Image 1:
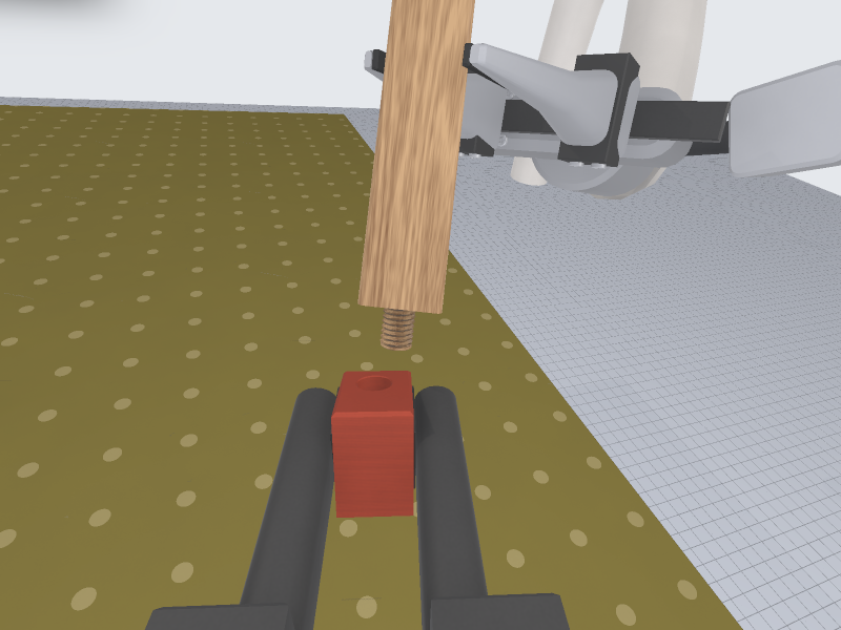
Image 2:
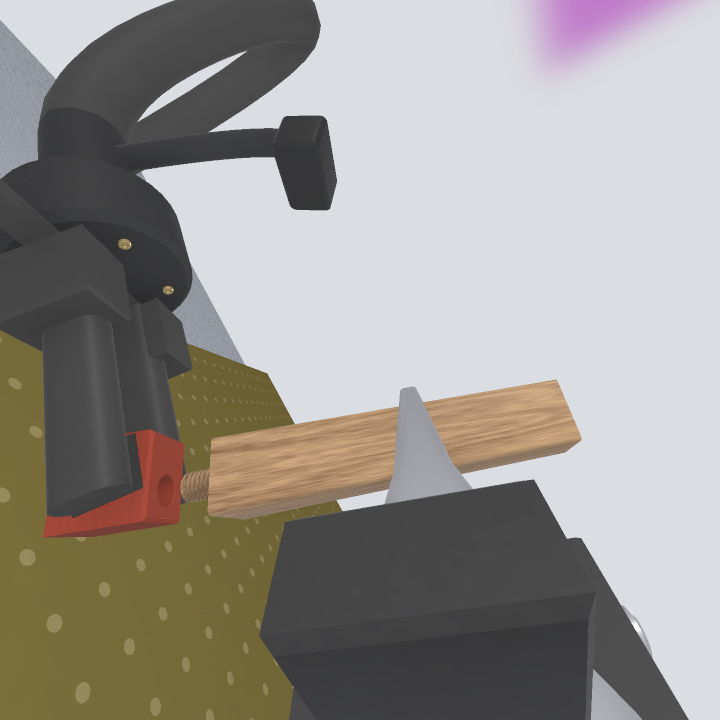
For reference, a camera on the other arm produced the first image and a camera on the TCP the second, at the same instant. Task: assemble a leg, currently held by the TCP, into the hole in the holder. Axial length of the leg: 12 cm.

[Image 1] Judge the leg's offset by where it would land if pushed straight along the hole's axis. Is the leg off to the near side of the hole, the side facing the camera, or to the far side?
far

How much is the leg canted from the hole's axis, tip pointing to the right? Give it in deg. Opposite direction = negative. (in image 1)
-6
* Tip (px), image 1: [395, 345]
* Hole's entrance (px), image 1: [374, 382]
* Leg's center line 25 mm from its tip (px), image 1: [404, 265]
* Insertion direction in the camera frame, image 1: [0.00, 0.96, 0.28]
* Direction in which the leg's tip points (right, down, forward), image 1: [-0.12, 0.95, 0.28]
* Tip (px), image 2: [188, 487]
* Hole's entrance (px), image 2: [166, 490]
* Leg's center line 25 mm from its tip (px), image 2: [258, 474]
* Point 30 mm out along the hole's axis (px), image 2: [249, 477]
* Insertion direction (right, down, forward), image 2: [-0.99, 0.17, 0.03]
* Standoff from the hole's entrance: 11.7 mm
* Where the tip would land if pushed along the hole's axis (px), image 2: [155, 493]
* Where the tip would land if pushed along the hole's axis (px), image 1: [396, 380]

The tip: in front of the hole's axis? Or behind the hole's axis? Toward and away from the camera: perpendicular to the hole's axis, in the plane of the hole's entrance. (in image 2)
In front

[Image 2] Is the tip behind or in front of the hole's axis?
In front
